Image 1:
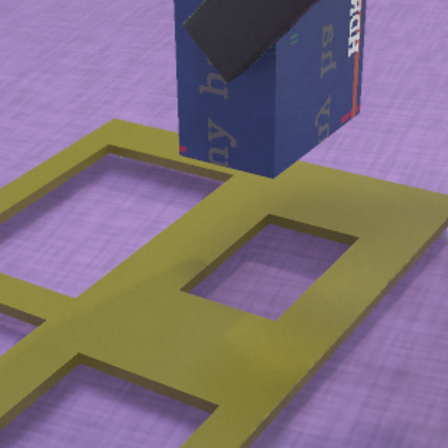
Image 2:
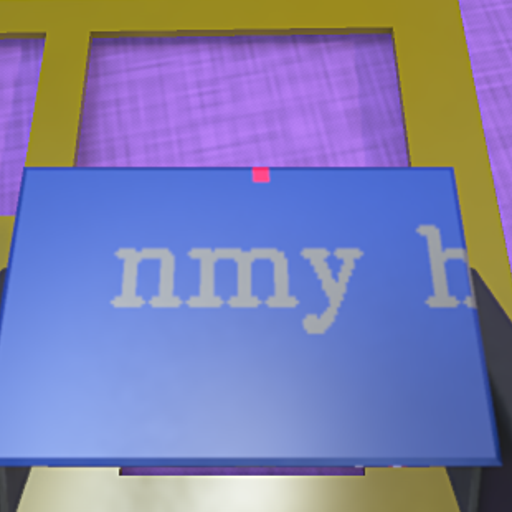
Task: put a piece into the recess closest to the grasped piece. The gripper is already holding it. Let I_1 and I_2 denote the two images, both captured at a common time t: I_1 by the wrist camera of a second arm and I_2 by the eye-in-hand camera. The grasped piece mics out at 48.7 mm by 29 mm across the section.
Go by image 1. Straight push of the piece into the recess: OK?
Yes. It's lined up and straight, so push it straight in.
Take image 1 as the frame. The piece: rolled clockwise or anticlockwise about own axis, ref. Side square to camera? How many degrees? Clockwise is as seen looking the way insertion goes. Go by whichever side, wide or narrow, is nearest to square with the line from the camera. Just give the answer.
30° clockwise
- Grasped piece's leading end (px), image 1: (272, 135)
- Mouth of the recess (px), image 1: (271, 263)
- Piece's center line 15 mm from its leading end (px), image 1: (273, 83)
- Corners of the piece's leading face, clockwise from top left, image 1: (182, 156), (271, 97), (356, 115), (273, 179)
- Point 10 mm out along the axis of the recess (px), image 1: (271, 233)
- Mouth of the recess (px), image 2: (241, 390)
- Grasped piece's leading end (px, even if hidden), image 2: (238, 368)
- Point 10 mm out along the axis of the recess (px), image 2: (240, 385)
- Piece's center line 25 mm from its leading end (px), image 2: (238, 347)
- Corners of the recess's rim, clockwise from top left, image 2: (130, 314), (352, 313), (365, 475), (118, 475)
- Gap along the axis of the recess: 41.2 mm
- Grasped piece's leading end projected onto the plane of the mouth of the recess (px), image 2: (243, 392)
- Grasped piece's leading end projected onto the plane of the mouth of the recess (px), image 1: (273, 262)
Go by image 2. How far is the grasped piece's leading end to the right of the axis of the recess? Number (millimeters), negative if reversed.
0.5
